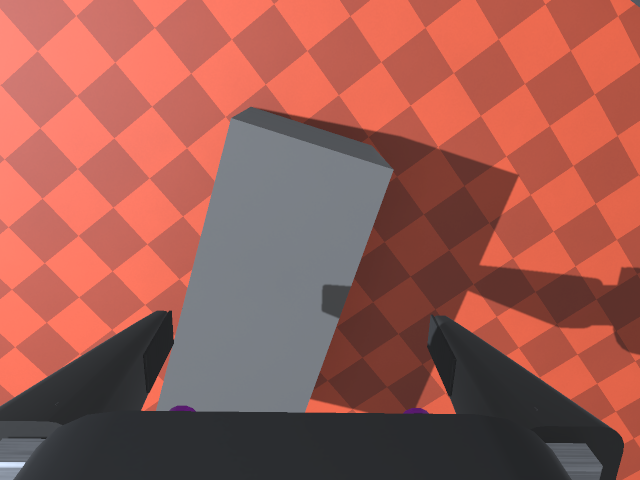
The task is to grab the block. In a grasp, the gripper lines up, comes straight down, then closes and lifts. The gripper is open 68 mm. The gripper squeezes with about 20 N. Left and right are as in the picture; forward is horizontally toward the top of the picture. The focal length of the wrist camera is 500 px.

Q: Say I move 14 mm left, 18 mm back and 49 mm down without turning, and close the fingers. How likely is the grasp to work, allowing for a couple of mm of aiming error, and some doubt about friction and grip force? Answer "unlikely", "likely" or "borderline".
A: likely

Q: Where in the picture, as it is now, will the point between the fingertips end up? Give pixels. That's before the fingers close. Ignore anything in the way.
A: (265, 308)

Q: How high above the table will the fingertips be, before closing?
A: 46 mm

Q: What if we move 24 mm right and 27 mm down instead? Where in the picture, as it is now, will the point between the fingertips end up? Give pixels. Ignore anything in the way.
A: (379, 287)

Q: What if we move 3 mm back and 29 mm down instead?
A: (302, 294)
